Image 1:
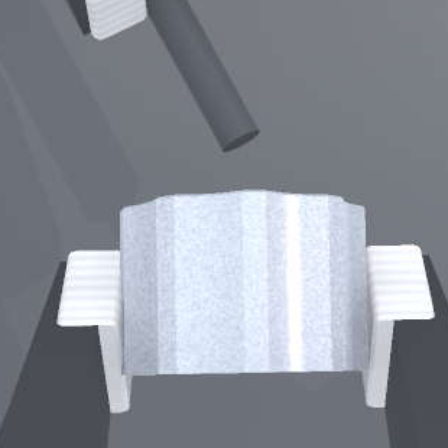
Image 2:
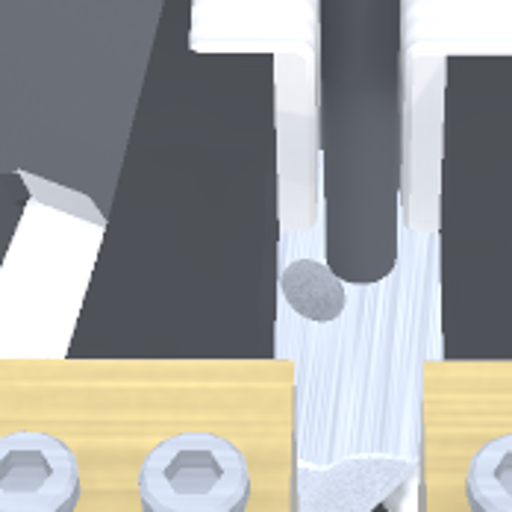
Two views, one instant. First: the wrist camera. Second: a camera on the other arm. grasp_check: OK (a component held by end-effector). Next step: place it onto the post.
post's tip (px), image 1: (241, 141)
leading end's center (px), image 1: (242, 211)
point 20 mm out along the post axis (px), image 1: (315, 276)
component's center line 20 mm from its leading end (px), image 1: (245, 364)
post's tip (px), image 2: (361, 255)
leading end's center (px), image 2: (313, 290)
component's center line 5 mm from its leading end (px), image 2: (286, 320)
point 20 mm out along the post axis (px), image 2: (362, 403)
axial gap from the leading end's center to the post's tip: 7.8 mm
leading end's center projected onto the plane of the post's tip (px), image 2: (311, 229)
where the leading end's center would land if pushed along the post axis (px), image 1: (214, 159)
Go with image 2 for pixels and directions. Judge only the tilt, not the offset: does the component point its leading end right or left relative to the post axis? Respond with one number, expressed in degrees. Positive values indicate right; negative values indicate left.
27
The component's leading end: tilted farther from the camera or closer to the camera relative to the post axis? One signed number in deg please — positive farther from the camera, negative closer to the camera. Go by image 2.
-4
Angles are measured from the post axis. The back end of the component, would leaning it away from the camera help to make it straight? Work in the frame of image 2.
No
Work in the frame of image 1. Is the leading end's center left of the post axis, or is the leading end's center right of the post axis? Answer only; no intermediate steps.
left
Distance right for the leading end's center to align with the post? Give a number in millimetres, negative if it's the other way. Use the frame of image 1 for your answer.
4.3
